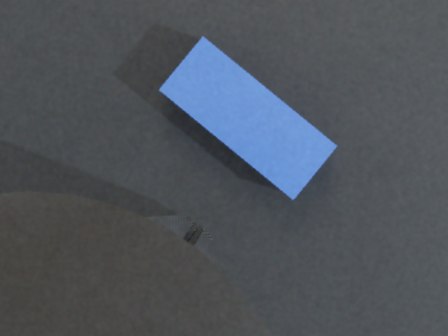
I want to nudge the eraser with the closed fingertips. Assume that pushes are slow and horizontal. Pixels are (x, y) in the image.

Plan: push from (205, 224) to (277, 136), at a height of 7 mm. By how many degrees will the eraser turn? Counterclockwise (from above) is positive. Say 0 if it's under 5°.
28
